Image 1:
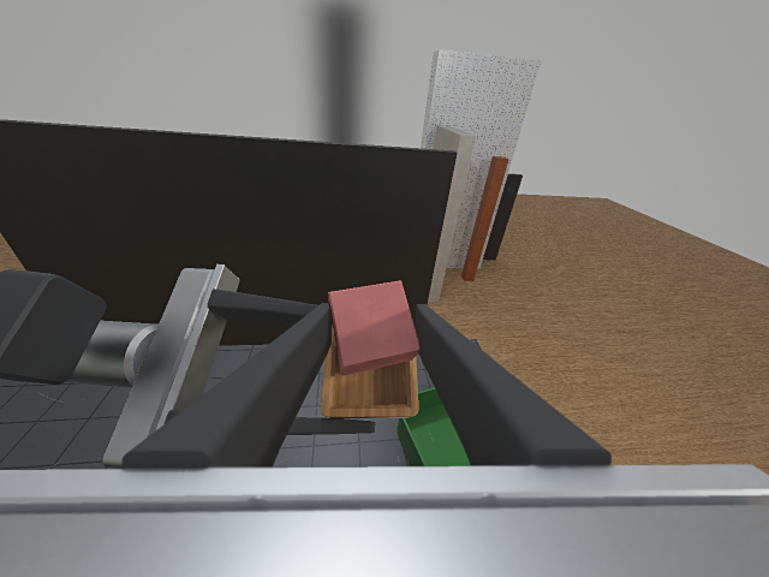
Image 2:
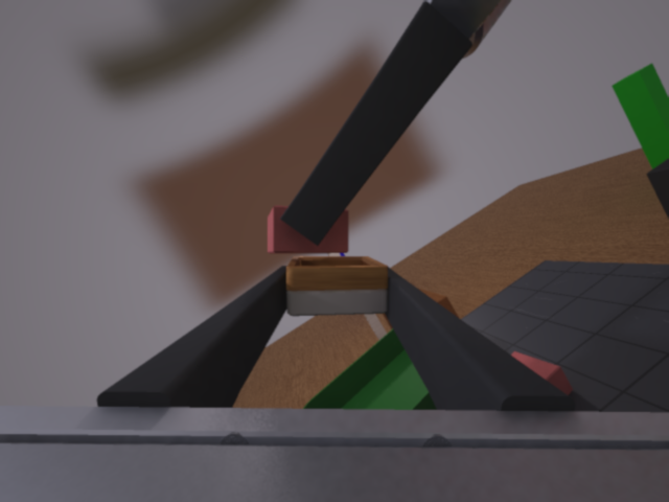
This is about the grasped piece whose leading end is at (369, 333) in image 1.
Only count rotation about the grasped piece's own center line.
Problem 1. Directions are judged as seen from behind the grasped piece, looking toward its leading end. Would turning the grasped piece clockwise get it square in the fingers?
yes
